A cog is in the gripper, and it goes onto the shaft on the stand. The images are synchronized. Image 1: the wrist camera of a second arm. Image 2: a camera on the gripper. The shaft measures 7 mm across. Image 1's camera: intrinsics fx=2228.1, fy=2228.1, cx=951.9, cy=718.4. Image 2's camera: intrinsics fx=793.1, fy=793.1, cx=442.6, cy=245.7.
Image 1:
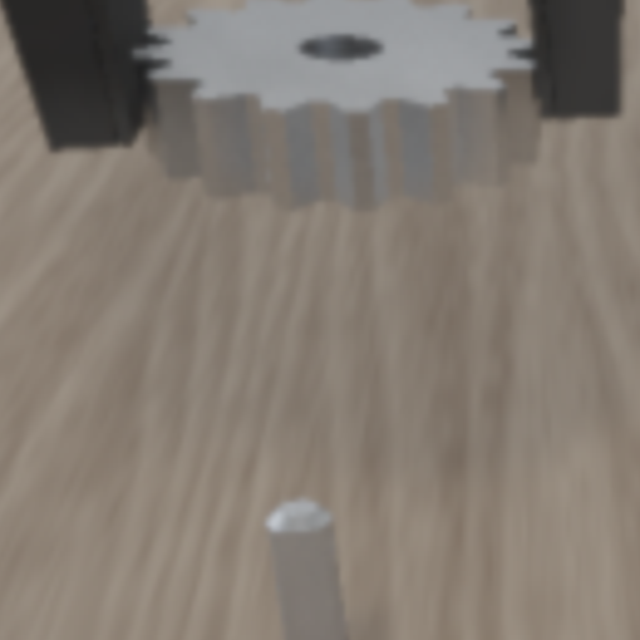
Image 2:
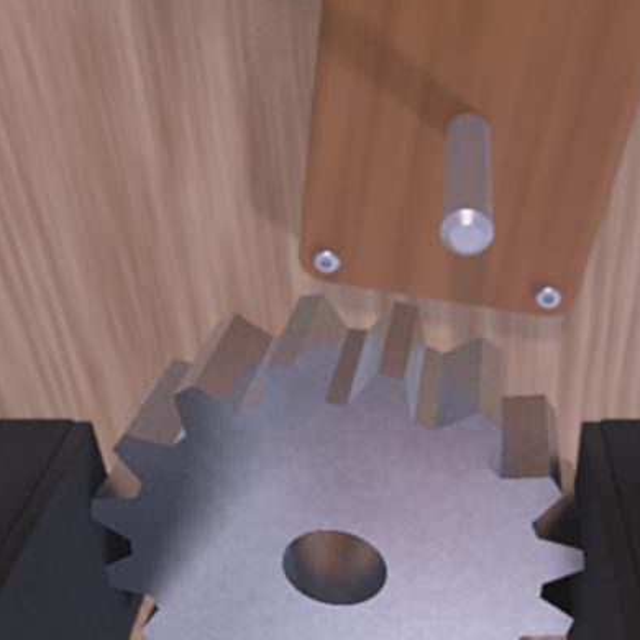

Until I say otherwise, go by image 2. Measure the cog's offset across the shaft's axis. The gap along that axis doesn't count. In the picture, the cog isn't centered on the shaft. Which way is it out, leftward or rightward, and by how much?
Leftward, 9.6 mm

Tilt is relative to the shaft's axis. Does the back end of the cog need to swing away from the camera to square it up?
Yes

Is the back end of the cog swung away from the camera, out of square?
No

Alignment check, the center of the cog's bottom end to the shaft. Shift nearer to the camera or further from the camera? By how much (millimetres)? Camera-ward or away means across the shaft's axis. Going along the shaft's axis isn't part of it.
3.3 mm nearer

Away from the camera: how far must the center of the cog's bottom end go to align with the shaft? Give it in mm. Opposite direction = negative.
-3.3
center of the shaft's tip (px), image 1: (298, 508)
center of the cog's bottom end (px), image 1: (349, 143)
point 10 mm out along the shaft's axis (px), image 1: (286, 423)
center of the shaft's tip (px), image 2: (466, 238)
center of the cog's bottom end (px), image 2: (355, 481)
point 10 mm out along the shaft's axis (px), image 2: (465, 280)
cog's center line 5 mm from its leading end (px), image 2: (345, 522)
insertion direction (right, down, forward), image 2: [0.03, -0.53, 0.85]
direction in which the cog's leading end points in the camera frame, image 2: [0.07, -0.45, 0.89]
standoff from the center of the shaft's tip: 39.4 mm
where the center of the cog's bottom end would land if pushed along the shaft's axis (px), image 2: (392, 252)
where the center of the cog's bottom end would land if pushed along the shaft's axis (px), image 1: (390, 494)

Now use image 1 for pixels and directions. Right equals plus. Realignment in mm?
-10.1 mm

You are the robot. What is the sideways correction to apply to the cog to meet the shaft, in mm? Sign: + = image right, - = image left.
-10.1 mm
